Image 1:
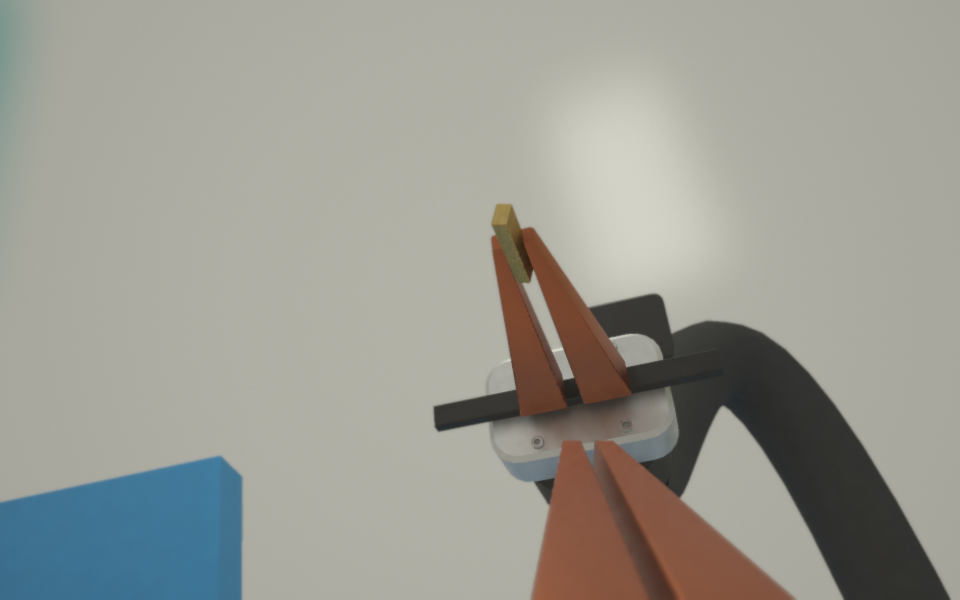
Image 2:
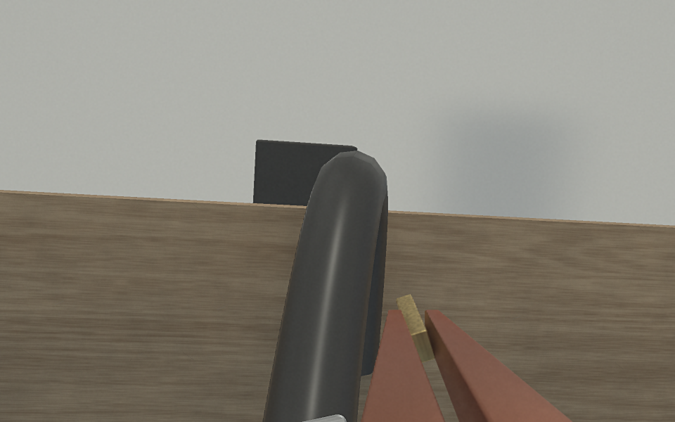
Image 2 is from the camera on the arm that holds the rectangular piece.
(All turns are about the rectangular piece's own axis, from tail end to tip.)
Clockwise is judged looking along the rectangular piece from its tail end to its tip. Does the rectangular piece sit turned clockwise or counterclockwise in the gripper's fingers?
counterclockwise
